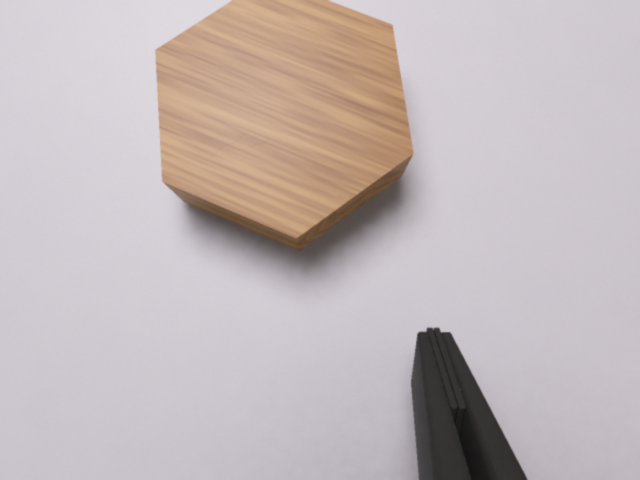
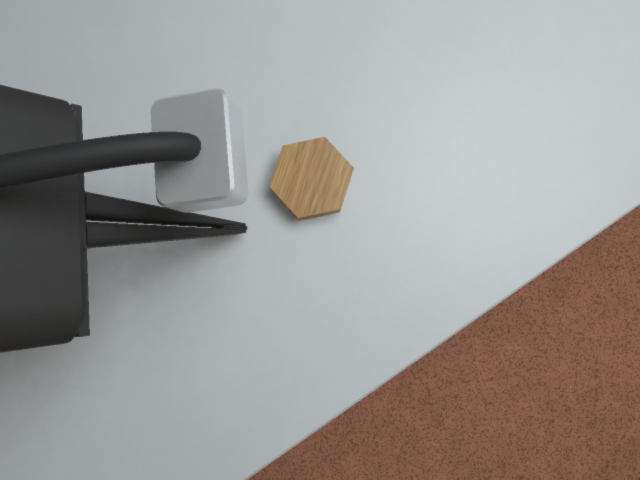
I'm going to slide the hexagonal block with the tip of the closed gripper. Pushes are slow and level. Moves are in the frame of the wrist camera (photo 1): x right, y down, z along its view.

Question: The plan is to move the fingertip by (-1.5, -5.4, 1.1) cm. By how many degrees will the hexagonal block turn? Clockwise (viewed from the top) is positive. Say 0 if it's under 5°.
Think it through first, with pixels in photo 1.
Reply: The push goes from (428, 353) to (359, 125).
In photo 1, it goes mostly up.
The center of mass is at (284, 116).
The push's line passes right of the center of mass.
Pushing up, right of the center of mass, turns it counterclockwise.
Answer: -23

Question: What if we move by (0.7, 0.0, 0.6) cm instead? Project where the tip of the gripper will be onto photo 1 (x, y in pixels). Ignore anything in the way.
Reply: (451, 347)
